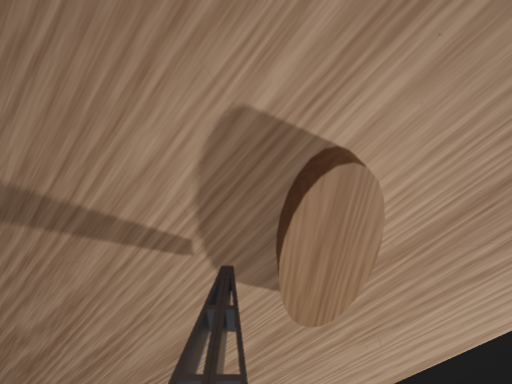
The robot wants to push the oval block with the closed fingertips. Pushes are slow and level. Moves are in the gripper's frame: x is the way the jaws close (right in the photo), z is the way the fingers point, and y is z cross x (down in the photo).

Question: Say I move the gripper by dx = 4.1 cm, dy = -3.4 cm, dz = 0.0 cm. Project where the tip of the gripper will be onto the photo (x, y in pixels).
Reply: [317, 216]

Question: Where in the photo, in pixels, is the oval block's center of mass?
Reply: [322, 246]

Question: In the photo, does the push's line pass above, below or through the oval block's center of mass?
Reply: Above it

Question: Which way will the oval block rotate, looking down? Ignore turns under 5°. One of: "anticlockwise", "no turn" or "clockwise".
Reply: clockwise
